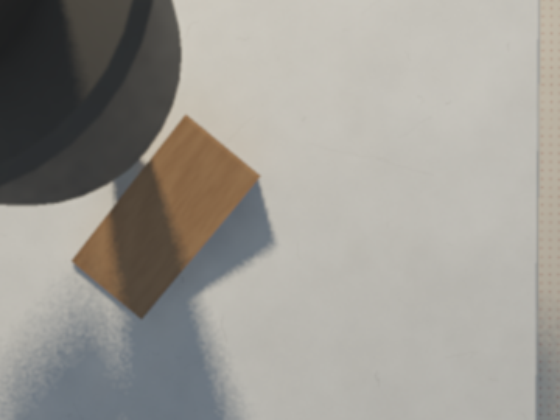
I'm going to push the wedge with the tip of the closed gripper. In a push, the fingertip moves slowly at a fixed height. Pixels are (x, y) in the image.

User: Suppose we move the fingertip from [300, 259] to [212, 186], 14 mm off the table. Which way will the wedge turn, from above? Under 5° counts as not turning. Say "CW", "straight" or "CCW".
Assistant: CCW
